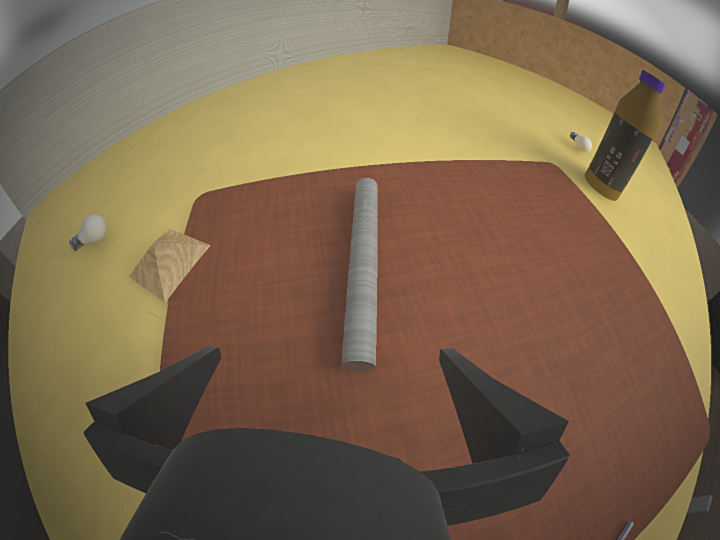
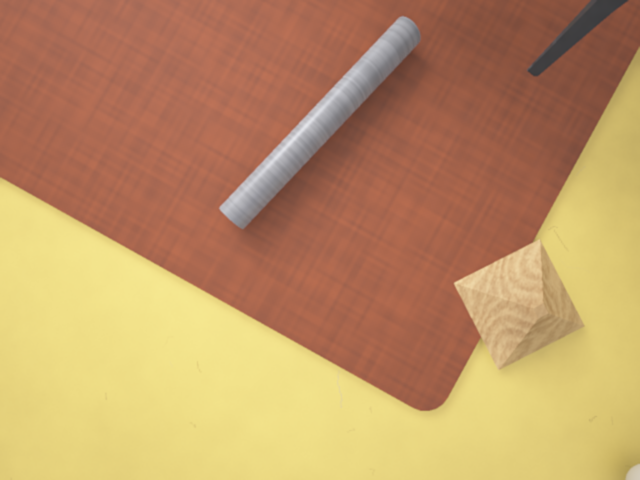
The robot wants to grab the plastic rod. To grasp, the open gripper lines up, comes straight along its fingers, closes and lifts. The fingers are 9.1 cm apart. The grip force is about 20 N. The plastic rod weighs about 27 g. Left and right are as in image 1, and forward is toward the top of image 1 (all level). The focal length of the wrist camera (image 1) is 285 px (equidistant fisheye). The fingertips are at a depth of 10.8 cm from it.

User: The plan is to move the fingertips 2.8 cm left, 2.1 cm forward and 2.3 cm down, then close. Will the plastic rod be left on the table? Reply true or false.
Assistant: true
